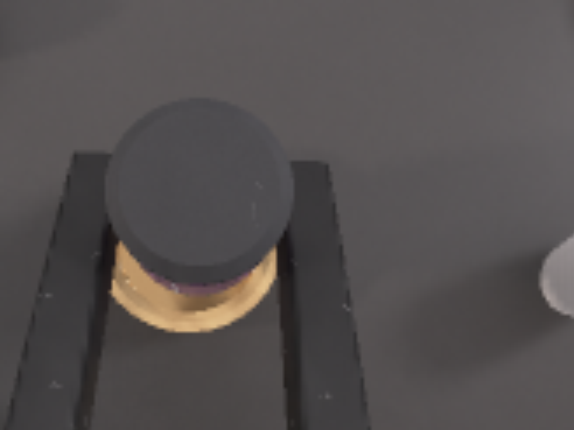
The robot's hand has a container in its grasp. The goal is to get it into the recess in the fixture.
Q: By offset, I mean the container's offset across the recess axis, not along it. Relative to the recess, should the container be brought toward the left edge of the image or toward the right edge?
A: It should be brought toward the left edge.
